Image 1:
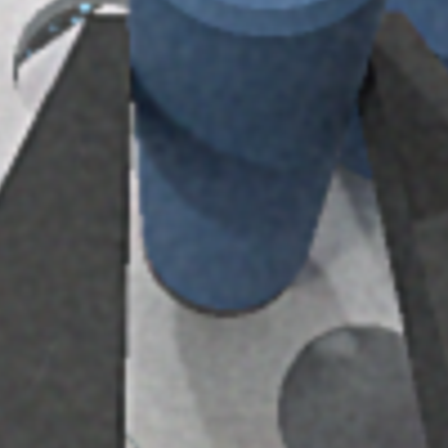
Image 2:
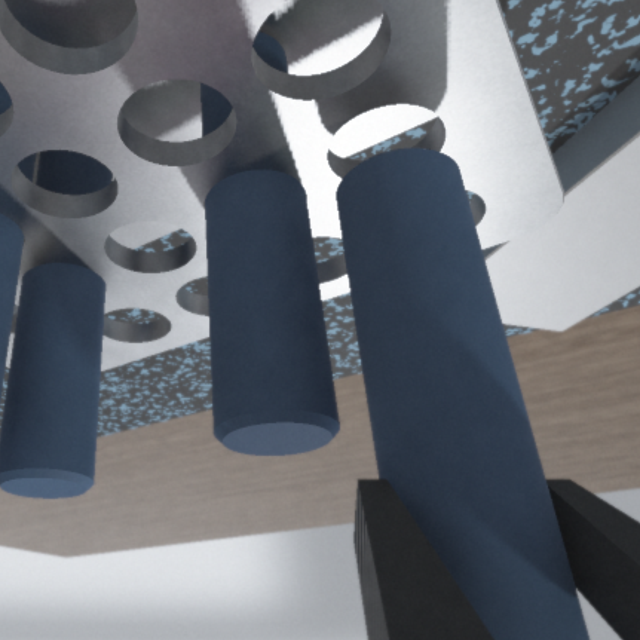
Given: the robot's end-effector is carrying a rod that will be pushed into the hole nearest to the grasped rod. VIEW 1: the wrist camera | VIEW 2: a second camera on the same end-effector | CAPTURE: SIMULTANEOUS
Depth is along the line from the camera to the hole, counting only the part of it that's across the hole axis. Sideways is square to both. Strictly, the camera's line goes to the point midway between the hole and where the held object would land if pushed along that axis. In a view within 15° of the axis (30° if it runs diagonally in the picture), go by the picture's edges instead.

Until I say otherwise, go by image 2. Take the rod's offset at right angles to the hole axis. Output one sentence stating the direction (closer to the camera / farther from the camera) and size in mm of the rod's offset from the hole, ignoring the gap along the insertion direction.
The rod is 0.8 mm closer to the camera.
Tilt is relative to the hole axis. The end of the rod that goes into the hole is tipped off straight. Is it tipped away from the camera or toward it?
toward
